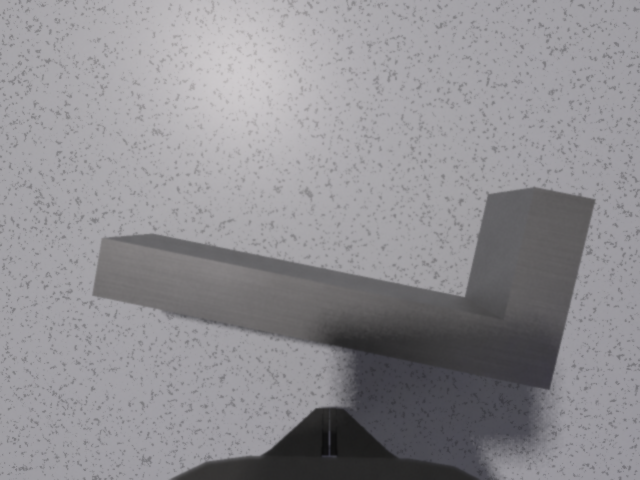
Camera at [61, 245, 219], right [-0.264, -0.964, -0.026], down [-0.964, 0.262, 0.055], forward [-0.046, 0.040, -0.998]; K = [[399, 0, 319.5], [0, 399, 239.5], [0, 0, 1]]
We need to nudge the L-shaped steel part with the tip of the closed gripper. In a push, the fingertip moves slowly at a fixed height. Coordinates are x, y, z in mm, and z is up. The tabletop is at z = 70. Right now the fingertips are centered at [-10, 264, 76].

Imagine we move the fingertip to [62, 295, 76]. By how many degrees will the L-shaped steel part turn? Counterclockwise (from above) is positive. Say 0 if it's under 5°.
-16

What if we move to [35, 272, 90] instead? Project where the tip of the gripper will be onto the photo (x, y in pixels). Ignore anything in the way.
[271, 317]
